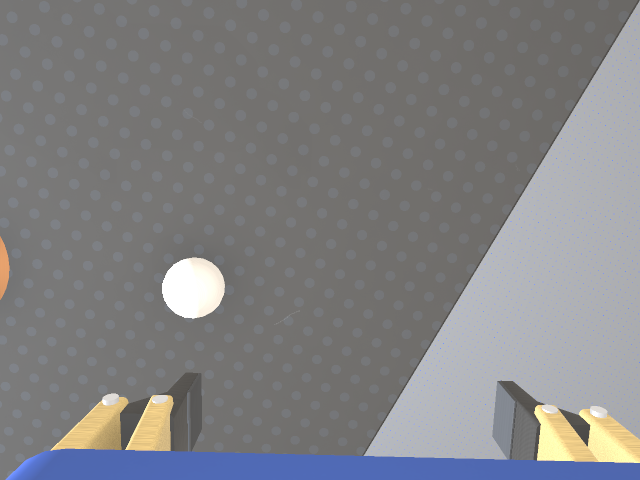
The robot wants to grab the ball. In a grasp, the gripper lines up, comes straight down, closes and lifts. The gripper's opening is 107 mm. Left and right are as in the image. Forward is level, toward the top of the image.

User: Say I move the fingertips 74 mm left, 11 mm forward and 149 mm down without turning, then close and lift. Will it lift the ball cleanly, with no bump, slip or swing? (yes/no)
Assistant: yes

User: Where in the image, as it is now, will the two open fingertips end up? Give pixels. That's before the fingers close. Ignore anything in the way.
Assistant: [148, 277] and [304, 282]

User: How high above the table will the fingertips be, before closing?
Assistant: 8 mm
